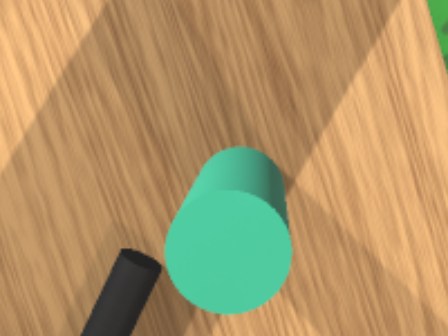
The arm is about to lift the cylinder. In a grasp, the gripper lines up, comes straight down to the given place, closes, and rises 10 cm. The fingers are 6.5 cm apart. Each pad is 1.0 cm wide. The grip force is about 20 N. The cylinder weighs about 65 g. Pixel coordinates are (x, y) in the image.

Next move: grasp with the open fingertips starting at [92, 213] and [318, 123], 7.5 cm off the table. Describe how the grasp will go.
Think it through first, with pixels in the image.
Way in: clear.
The fingers overlap it by 1.5 cm from their tips.
They meet a corner or a slope.
That's too steep for friction to hold.
Answer: It slips out as the fingers close.
